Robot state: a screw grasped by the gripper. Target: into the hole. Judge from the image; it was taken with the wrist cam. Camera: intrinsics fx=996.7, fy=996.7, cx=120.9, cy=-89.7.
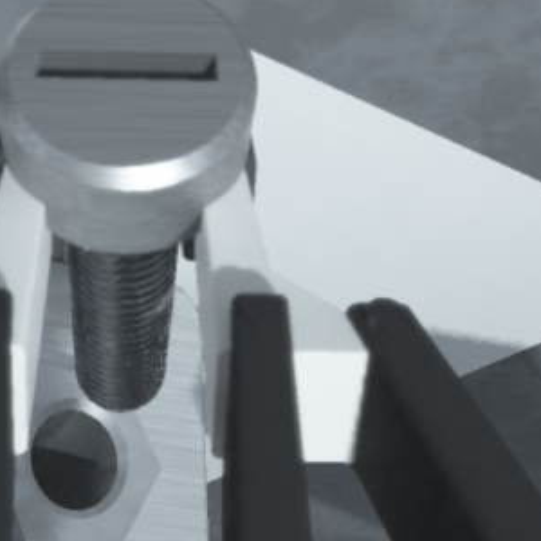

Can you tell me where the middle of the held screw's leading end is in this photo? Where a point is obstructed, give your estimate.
(120, 366)

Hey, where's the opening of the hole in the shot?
(77, 455)

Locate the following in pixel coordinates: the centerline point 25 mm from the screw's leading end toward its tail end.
(121, 313)

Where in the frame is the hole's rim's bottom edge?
(75, 508)

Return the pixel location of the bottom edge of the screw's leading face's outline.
(120, 411)

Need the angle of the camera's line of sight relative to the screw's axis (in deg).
22°

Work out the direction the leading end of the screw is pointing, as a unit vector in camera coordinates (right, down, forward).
[-0.01, 0.73, 0.68]

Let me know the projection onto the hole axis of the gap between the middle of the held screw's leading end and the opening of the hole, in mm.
29 mm

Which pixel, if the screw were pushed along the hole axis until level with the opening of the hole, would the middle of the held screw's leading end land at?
(77, 411)

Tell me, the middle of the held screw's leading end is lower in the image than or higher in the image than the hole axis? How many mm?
higher, 9 mm

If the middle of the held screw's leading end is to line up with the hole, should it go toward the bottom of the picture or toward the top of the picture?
down

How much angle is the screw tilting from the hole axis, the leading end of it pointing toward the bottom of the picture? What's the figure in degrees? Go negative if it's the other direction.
+2
